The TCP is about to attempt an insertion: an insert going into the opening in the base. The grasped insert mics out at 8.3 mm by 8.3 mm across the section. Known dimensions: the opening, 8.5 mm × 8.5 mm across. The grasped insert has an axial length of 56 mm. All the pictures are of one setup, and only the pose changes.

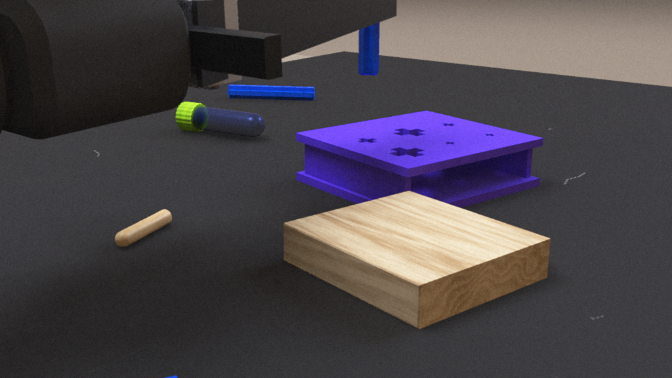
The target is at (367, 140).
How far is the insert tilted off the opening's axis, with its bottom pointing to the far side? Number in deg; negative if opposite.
0

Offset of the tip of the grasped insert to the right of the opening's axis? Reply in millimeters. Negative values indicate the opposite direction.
0.0

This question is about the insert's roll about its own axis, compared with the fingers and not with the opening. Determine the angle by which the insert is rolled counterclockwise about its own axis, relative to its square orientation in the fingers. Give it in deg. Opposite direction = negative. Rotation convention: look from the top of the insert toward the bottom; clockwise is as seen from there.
-11

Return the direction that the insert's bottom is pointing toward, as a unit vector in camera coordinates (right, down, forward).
[-0.01, 0.95, 0.30]

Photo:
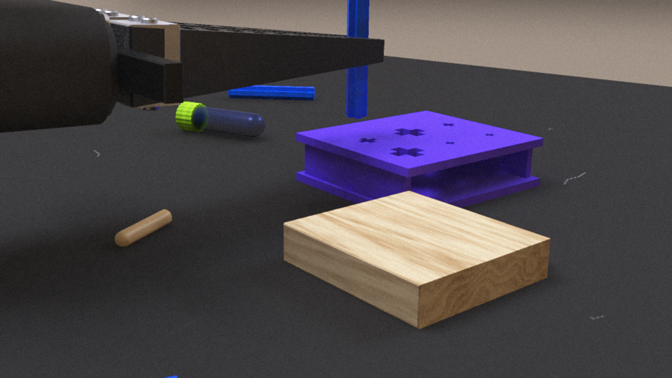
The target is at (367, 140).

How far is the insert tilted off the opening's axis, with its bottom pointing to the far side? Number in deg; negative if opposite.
4

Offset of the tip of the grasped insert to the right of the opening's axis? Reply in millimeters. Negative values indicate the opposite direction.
-4.7

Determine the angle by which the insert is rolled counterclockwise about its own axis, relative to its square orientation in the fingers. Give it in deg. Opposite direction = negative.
-25

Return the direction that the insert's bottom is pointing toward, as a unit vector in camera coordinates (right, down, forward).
[-0.01, 0.93, 0.36]

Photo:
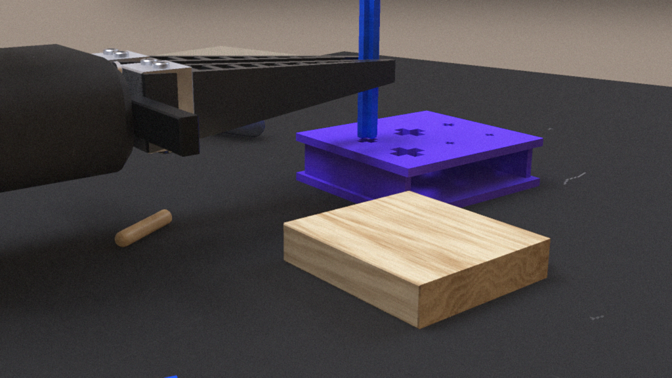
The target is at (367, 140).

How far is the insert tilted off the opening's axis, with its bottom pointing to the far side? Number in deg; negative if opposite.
0

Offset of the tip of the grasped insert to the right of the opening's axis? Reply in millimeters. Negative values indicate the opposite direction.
0.0

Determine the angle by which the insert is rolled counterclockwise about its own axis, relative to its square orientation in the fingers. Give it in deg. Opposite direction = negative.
0

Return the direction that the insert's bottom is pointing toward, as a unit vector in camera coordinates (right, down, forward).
[-0.01, 0.95, 0.30]

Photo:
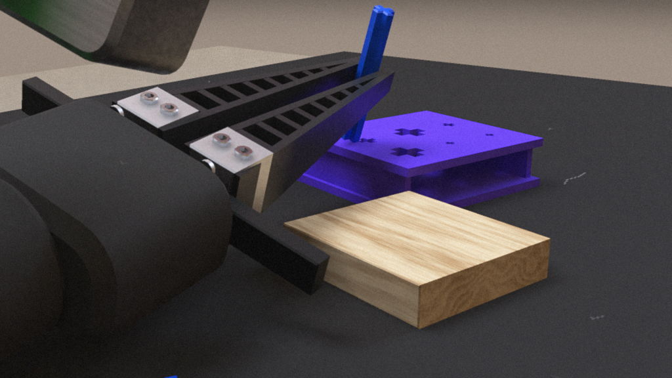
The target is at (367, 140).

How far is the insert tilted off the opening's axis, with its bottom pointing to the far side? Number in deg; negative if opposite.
16

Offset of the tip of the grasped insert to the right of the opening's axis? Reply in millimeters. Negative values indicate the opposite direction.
-7.1

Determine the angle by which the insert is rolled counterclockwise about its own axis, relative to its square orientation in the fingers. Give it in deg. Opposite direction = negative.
-22

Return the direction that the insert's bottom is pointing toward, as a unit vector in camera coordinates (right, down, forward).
[-0.22, 0.82, 0.54]

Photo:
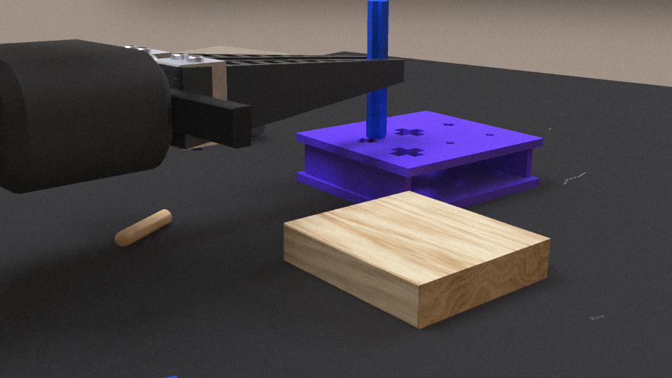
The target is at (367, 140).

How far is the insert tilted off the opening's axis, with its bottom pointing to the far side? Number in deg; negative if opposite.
2

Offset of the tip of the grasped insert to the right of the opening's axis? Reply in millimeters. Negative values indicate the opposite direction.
3.7

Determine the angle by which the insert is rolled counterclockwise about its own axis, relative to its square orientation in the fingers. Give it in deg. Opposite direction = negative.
-8

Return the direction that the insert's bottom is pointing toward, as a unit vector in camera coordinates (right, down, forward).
[0.00, 0.94, 0.34]

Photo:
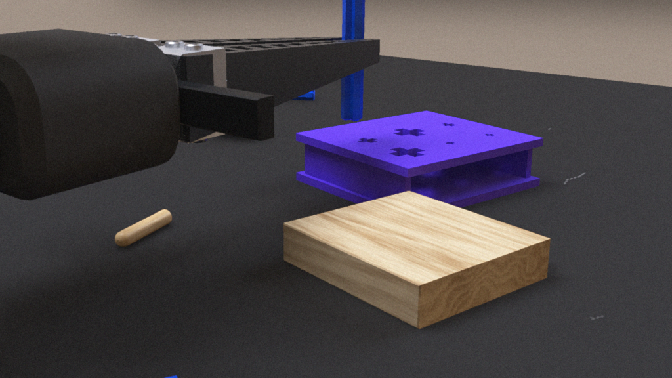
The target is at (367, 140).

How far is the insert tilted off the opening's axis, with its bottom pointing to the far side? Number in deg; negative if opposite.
0

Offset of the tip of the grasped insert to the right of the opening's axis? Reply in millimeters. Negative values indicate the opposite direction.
-6.4

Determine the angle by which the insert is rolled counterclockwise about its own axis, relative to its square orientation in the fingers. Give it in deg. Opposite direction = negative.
-26

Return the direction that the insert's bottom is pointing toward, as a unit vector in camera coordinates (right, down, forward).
[-0.01, 0.95, 0.30]

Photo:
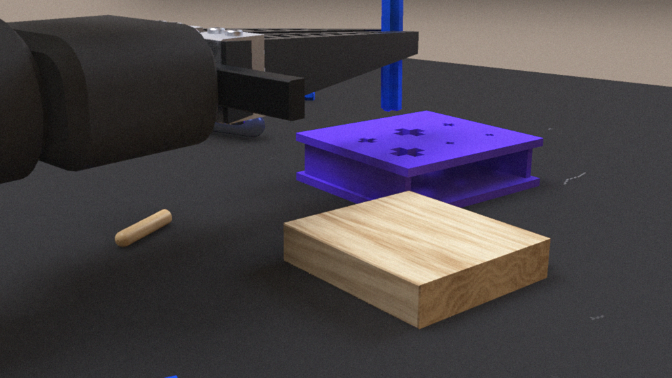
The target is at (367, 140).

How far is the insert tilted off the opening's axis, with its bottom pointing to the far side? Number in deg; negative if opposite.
2

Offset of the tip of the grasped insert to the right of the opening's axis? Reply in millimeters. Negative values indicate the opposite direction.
9.6

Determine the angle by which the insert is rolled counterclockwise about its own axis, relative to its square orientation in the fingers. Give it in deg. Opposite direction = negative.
7

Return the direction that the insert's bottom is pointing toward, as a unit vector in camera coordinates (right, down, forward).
[0.01, 0.94, 0.33]

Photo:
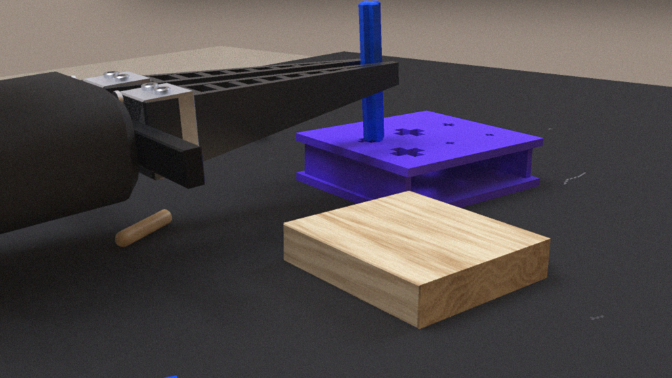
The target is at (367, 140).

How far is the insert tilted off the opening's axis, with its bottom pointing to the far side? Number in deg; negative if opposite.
5

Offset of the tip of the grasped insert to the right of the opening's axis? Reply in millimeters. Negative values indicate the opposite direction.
2.8

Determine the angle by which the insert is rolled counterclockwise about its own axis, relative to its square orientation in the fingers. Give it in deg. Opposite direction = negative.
-6

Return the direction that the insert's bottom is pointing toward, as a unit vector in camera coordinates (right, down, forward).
[0.05, 0.93, 0.37]
